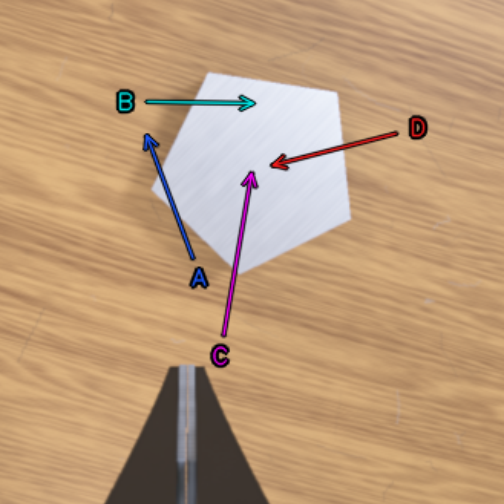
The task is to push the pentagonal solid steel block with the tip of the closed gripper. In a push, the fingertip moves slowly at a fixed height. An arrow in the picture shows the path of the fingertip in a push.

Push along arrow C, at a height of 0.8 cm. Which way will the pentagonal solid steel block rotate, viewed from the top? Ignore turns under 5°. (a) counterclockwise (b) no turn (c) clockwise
b
